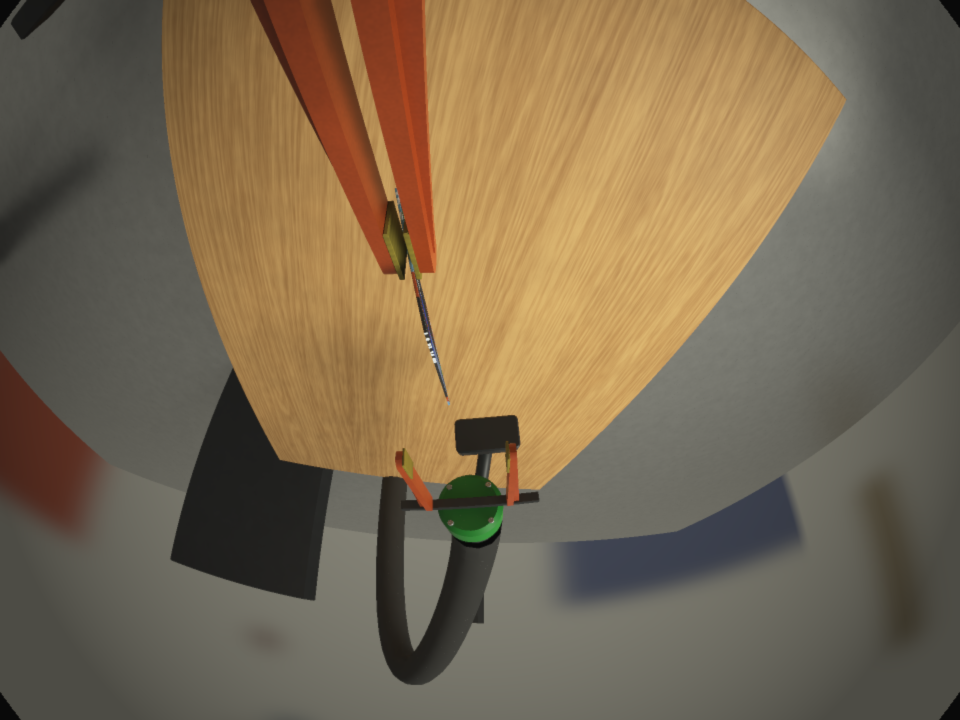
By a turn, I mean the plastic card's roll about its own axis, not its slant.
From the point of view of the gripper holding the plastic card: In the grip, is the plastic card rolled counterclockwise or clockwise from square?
Counterclockwise
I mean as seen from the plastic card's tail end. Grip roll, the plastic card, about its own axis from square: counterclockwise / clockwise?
Counterclockwise
